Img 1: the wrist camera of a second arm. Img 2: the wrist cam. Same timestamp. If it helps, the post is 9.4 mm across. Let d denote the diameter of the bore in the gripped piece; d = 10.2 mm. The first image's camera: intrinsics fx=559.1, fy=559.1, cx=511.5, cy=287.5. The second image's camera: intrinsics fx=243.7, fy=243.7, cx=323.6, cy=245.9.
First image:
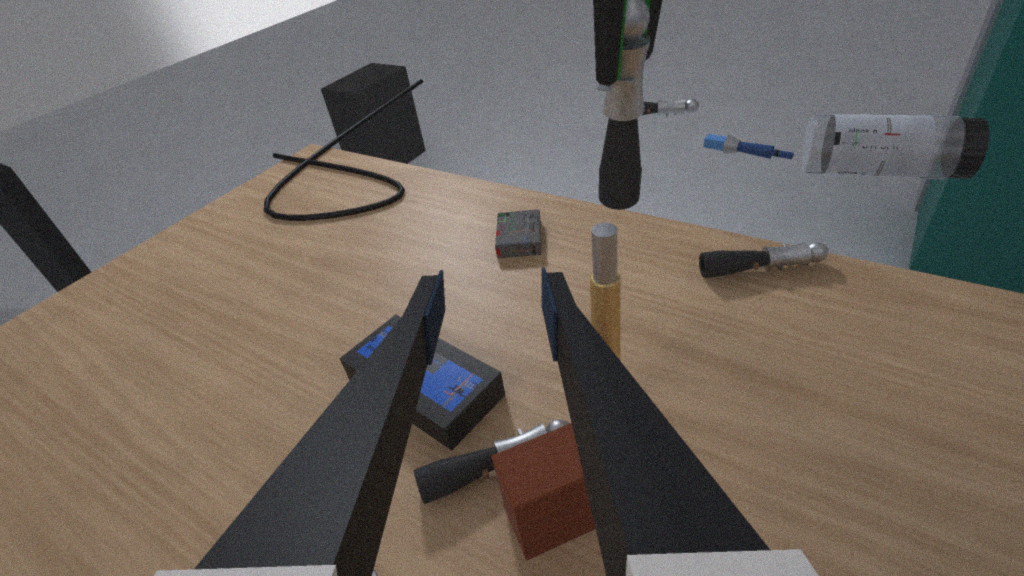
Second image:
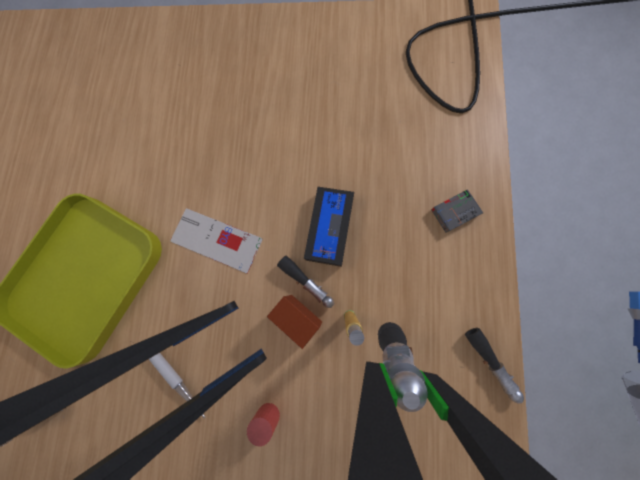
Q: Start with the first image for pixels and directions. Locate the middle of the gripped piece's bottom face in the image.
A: x=618, y=197

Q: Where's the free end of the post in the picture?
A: x=604, y=229

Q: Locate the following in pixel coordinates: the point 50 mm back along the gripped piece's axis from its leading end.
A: x=625, y=75

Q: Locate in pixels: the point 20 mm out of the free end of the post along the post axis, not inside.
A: x=603, y=181

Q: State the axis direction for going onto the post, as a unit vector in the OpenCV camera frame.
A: [0.12, 0.76, 0.64]

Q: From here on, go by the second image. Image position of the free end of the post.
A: x=356, y=337

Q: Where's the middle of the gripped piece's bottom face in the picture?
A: x=390, y=334

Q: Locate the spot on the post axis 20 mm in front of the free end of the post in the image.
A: x=359, y=345

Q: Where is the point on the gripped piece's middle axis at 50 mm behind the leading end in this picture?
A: x=401, y=368

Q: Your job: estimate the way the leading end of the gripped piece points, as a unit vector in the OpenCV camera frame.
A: [0.18, 0.07, 0.98]

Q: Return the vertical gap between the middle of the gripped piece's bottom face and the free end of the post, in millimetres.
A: 1.2 mm

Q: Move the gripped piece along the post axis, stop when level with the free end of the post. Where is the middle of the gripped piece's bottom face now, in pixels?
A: x=390, y=334

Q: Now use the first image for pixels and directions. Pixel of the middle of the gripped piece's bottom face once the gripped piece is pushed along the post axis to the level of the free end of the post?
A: x=618, y=199

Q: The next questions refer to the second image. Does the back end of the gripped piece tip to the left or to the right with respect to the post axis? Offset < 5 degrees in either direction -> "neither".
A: Left

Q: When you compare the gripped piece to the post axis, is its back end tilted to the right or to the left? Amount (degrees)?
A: Left, 7 degrees

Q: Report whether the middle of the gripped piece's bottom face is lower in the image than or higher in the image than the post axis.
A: Higher

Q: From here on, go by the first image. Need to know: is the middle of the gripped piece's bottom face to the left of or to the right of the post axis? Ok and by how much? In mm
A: Right, 5.5 mm
